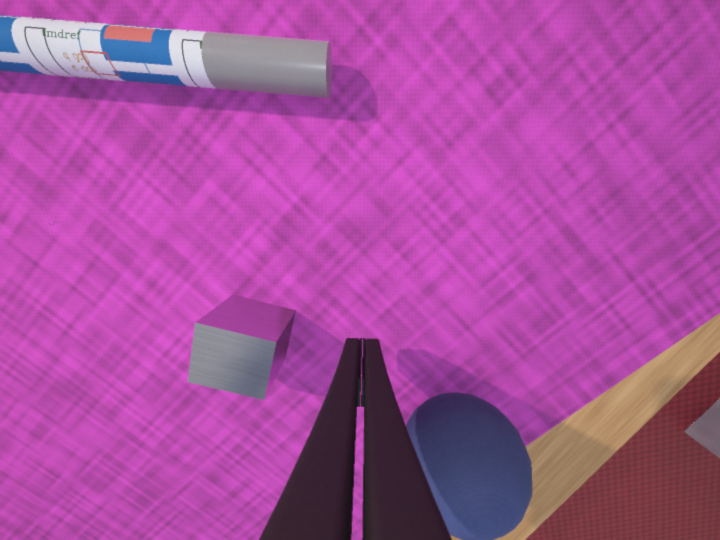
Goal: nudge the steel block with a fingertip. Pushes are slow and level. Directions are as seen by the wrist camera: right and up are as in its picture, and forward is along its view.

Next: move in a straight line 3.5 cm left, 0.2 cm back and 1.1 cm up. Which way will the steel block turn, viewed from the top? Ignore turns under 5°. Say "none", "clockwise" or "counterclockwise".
counterclockwise
